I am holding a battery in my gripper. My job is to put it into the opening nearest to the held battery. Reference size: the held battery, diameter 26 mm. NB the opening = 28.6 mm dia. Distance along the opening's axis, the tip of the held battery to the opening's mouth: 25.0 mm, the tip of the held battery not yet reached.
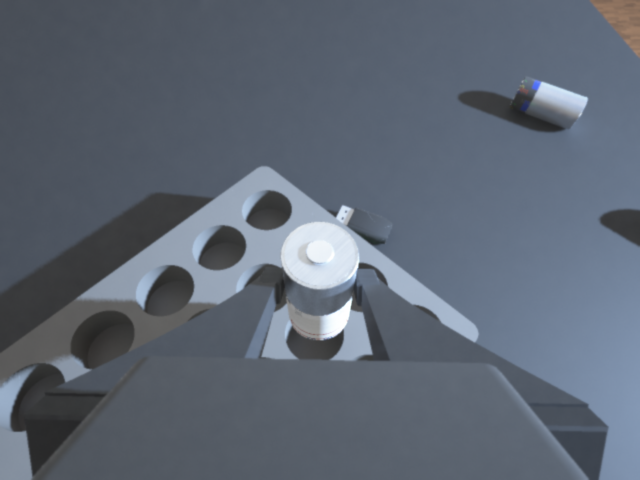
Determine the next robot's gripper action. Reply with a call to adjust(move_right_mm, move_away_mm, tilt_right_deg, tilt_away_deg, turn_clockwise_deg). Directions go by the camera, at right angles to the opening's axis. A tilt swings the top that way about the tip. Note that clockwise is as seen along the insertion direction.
adjust(-0.7, -1.4, 2, 0, 0)

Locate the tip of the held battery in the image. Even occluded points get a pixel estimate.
(318, 311)

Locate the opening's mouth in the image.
(314, 333)

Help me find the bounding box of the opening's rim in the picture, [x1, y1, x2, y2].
[285, 306, 344, 363]

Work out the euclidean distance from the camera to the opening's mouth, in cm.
20.5 cm

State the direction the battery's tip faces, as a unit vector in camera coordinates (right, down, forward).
[-0.01, 0.53, 0.85]

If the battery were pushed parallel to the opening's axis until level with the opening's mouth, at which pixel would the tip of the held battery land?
(316, 331)

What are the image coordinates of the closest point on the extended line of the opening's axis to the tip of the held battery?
(316, 314)
